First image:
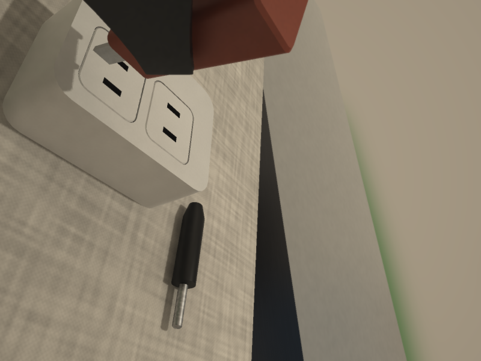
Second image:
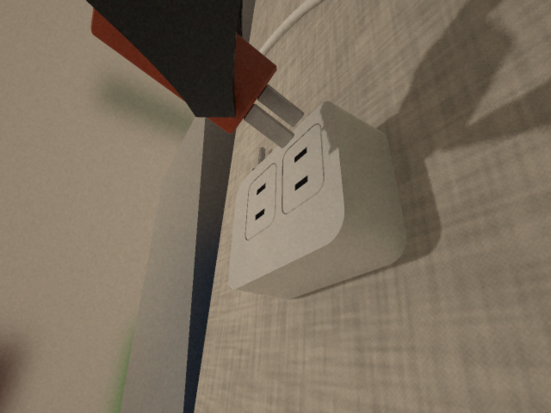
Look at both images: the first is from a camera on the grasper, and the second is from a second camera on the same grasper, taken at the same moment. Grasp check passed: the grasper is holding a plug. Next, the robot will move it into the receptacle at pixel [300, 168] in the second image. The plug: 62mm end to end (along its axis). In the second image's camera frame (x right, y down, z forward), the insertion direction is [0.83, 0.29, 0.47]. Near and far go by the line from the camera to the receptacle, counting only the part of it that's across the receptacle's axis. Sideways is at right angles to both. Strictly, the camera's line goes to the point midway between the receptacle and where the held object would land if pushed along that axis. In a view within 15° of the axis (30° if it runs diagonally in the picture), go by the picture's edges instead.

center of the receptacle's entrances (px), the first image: (116, 74)
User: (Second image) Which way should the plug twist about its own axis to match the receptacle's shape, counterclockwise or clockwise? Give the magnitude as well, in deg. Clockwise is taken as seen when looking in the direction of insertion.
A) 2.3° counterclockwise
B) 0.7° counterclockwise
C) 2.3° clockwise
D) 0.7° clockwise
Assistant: C
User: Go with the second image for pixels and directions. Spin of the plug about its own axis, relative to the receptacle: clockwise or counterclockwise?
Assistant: counterclockwise
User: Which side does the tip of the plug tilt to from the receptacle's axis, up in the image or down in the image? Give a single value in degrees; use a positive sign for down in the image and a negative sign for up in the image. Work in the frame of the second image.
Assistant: +11.8
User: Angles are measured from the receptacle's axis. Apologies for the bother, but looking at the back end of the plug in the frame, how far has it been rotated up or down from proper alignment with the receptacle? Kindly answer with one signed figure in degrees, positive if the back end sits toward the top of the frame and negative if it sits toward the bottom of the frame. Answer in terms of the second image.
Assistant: +11.8°
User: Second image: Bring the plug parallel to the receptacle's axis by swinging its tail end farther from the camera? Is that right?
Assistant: no
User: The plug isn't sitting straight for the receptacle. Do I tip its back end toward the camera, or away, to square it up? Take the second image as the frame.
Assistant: Toward
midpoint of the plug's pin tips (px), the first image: (110, 39)
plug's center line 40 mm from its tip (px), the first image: (209, 9)
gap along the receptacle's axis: 11.6 mm
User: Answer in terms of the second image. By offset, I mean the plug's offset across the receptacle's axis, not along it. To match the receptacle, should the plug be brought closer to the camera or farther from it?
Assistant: Farther
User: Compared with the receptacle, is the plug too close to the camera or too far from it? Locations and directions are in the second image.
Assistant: Too close
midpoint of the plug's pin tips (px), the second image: (294, 130)
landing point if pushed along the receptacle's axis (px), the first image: (85, 56)
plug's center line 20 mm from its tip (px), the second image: (243, 91)
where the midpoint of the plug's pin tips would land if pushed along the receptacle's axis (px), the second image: (321, 144)
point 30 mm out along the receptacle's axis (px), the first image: (182, 33)
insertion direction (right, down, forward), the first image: [-0.83, 0.29, 0.47]
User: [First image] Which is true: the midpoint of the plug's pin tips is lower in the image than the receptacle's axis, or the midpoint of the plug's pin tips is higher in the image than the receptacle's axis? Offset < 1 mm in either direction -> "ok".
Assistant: higher
